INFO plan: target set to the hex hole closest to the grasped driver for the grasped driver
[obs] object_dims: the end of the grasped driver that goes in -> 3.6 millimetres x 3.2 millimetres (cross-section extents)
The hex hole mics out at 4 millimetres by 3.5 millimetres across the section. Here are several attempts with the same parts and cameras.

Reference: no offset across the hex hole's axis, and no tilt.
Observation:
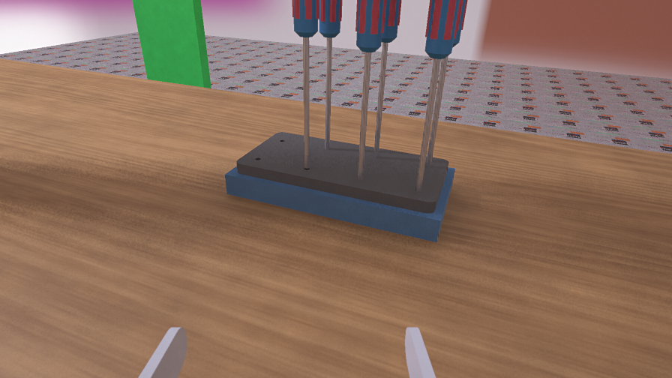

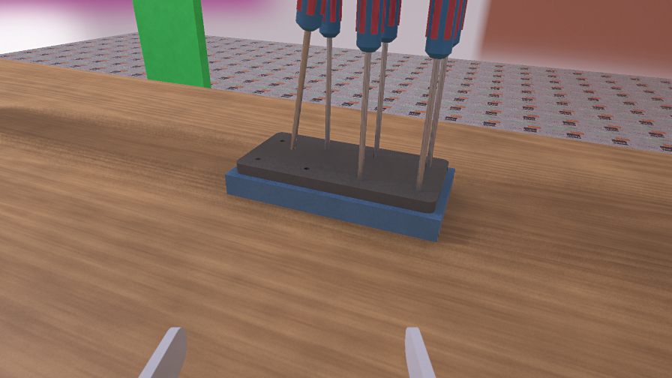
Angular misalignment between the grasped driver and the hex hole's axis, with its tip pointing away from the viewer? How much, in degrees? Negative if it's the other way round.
19
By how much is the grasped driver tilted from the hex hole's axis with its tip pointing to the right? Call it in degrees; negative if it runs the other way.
-7

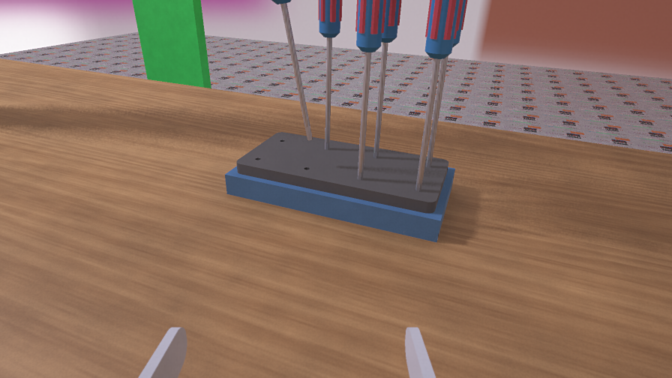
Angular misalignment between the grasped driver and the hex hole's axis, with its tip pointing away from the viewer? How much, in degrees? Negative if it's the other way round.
-1
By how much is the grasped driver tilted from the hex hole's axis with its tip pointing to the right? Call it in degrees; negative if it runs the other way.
10

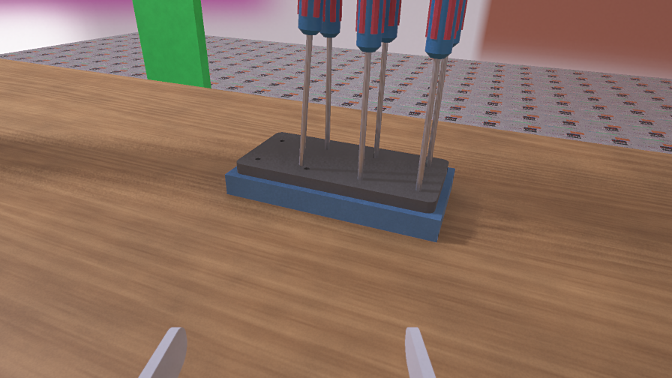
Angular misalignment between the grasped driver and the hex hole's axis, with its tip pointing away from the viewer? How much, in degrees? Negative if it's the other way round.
2
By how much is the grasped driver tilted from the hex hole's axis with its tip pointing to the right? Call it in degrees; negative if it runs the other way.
-4

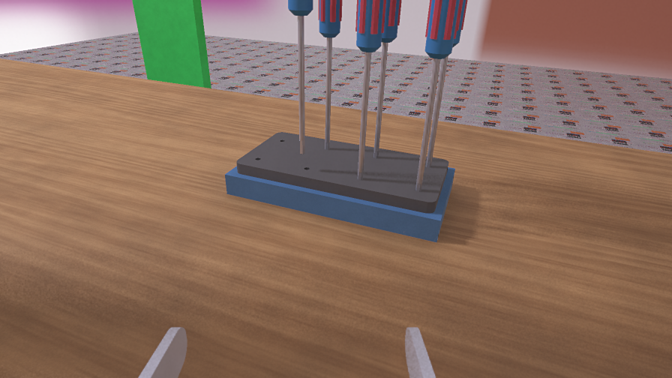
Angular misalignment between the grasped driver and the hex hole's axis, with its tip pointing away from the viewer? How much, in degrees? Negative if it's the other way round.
0
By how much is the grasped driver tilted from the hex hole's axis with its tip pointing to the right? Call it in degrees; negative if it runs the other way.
0

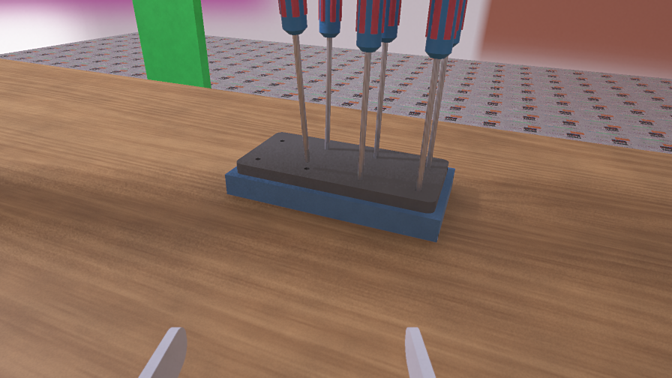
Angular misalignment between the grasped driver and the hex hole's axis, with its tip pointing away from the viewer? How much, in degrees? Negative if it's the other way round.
8
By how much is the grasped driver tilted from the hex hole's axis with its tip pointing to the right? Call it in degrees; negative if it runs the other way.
4

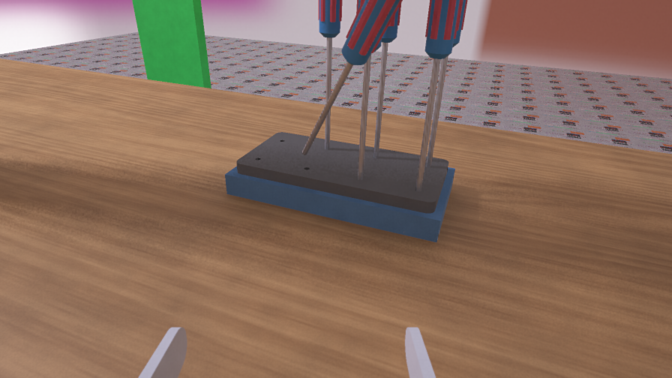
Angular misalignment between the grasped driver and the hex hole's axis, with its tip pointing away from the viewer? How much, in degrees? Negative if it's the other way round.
31
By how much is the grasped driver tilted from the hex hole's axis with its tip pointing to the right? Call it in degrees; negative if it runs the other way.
-17

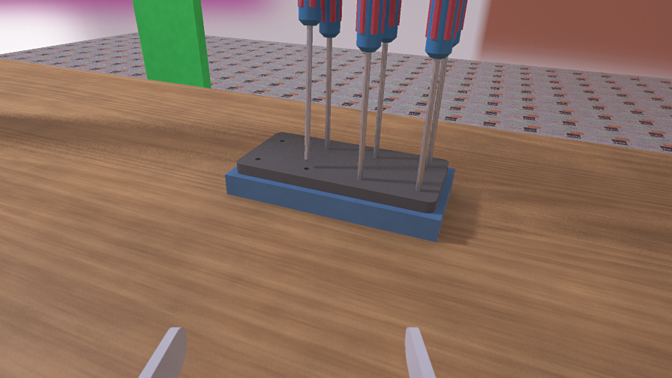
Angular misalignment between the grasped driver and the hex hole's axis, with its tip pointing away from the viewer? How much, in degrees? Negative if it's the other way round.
-7
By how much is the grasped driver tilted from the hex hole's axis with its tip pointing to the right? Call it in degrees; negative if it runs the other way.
-2
